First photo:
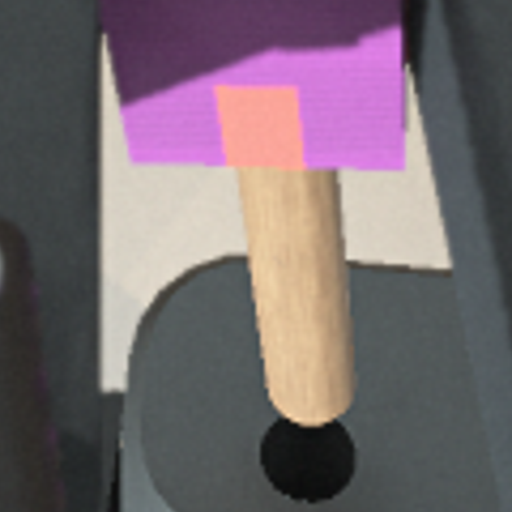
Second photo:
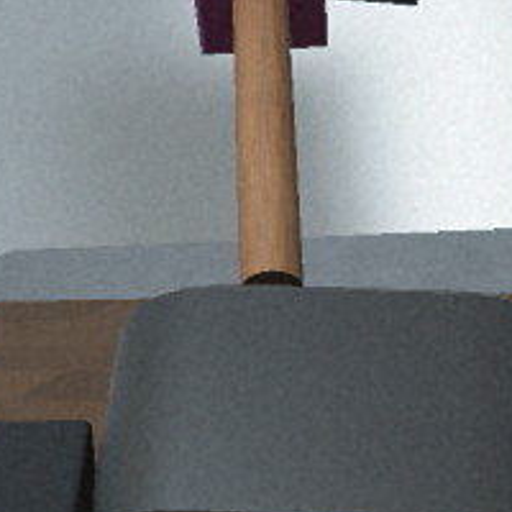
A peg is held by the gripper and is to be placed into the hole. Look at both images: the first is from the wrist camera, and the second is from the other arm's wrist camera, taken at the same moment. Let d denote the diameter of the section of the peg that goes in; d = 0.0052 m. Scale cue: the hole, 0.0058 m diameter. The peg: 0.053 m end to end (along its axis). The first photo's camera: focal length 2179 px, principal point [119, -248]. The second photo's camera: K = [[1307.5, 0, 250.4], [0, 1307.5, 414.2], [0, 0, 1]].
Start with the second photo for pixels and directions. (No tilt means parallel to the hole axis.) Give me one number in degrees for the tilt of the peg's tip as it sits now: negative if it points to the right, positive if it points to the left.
-6°
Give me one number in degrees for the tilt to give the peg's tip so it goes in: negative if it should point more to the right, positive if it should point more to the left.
+6°
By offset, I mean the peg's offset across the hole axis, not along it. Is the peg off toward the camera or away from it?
away
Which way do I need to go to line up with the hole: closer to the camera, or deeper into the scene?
Closer to the camera.
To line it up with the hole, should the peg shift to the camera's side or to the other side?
the camera's side
